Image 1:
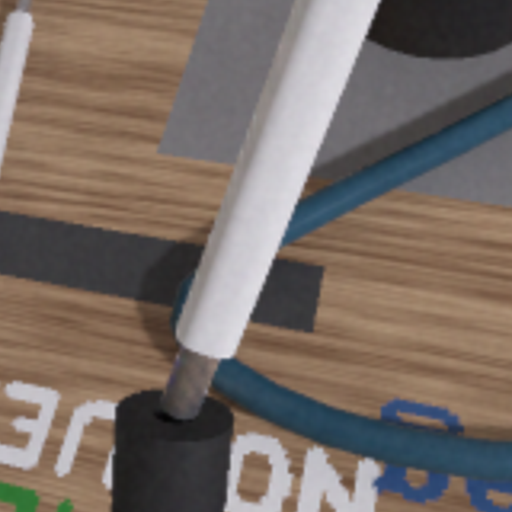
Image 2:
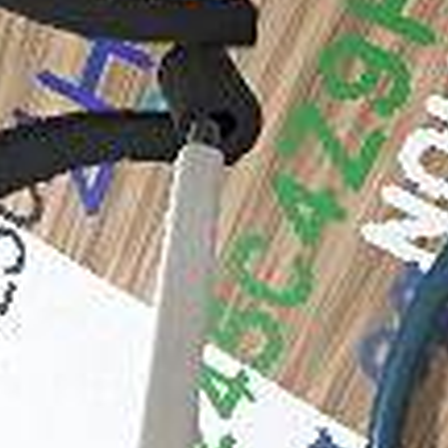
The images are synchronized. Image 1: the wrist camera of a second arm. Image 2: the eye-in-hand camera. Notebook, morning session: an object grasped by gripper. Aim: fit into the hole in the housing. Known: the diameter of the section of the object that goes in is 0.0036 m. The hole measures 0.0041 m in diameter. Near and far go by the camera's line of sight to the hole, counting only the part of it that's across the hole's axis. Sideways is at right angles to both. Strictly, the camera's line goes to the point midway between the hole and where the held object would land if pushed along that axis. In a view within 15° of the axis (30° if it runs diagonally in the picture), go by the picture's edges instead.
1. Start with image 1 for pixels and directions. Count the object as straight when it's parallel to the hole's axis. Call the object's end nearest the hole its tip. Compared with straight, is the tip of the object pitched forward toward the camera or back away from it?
The tip is pitched back away from the camera.
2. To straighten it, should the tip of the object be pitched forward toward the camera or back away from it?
The tip should be pitched forward toward the camera.
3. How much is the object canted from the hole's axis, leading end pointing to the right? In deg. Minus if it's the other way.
-13.8
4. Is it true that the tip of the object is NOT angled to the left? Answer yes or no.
no
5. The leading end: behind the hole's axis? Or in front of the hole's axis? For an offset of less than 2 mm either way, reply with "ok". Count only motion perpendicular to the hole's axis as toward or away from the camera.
in front
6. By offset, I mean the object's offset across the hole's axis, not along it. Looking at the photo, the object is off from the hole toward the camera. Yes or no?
Yes
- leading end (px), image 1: (178, 407)
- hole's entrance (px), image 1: (174, 413)
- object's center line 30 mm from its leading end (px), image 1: (301, 89)
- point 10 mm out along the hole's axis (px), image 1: (181, 312)
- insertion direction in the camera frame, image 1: [-0.03, 0.94, 0.35]
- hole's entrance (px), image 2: (221, 124)
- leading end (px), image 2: (204, 129)
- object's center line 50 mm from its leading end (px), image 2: (170, 400)
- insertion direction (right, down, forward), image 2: [-0.03, -0.45, 0.89]
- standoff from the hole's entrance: 2 mm
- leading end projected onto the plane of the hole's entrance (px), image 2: (201, 124)
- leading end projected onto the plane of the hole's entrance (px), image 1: (177, 426)
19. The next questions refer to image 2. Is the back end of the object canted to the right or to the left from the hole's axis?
left
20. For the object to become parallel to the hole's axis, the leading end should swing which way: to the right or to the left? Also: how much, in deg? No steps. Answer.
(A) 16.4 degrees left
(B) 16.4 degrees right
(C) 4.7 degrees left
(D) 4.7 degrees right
A
